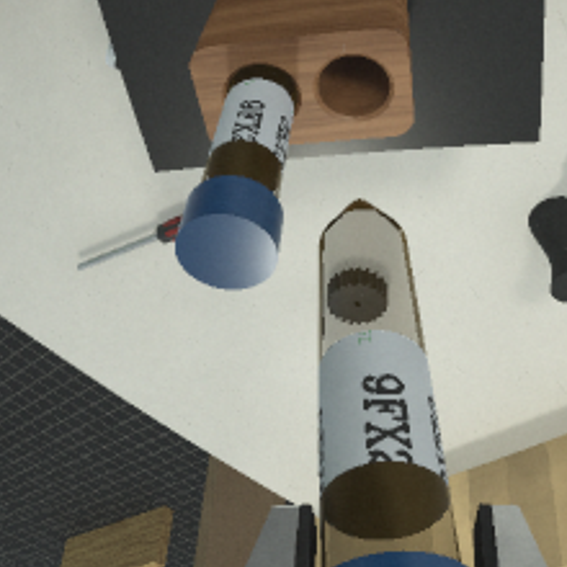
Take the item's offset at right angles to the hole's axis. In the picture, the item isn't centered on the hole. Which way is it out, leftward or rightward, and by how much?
Rightward, 3.3 mm

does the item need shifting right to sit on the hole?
no

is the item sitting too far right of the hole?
yes

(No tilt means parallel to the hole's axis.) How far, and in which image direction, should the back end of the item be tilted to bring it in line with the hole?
3° to the left

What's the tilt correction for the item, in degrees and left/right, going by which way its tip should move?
3° right

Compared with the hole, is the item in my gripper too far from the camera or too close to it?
It's too far from the camera.

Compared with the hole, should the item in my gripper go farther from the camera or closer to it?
It should go closer to the camera.

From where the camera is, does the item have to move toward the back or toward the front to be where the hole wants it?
front

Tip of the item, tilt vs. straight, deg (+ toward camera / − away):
-11°

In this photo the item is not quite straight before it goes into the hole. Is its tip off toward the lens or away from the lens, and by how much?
Away from the lens, 11°

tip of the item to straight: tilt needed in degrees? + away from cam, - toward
-11°
